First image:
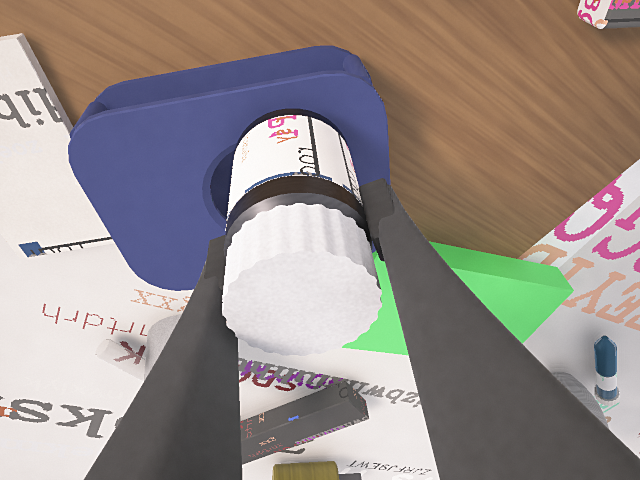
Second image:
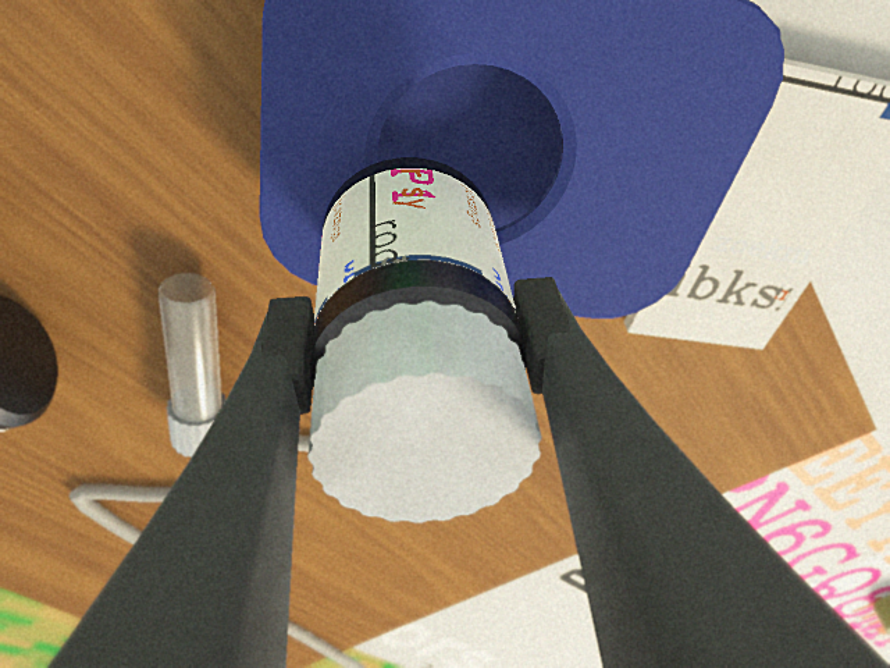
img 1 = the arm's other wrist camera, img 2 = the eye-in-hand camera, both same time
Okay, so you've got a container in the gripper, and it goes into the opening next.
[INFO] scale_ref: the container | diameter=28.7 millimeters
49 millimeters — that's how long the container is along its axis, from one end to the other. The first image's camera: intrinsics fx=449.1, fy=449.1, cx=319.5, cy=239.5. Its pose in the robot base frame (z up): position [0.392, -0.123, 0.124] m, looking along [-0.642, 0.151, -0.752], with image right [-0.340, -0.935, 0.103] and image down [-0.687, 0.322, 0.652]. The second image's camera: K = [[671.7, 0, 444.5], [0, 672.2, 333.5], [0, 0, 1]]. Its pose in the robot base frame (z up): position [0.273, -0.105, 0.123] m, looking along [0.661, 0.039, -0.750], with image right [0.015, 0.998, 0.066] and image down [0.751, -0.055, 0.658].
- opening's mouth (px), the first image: (267, 194)
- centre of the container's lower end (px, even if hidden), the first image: (292, 158)
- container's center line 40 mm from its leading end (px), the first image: (300, 270)
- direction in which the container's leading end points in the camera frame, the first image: [-0.08, -0.66, 0.75]
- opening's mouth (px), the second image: (471, 162)
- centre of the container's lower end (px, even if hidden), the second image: (408, 229)
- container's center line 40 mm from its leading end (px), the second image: (421, 398)
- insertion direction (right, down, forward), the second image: [-0.07, -0.66, 0.75]
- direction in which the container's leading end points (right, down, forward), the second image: [-0.08, -0.66, 0.75]
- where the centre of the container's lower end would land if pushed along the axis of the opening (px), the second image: (407, 217)
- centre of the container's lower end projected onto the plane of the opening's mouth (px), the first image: (291, 150)
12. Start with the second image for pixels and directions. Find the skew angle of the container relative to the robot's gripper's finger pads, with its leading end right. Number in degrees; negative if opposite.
0
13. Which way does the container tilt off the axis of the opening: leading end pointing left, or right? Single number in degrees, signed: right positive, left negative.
-1
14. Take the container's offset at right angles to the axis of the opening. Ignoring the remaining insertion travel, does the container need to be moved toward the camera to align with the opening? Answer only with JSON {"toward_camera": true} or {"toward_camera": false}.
{"toward_camera": true}
